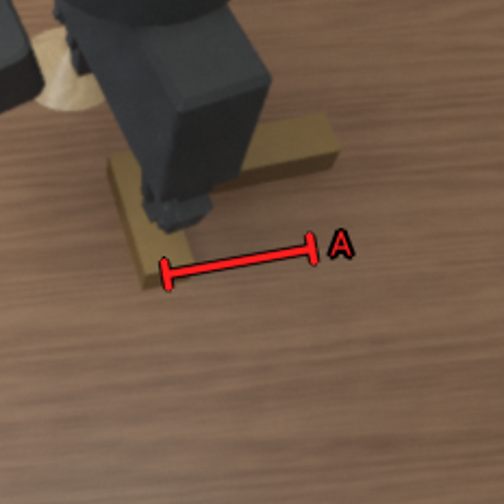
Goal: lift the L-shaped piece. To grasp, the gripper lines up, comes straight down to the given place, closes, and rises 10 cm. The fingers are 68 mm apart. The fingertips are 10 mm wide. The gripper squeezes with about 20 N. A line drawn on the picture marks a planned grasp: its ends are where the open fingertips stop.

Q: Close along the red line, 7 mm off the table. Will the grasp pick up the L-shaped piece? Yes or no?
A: No
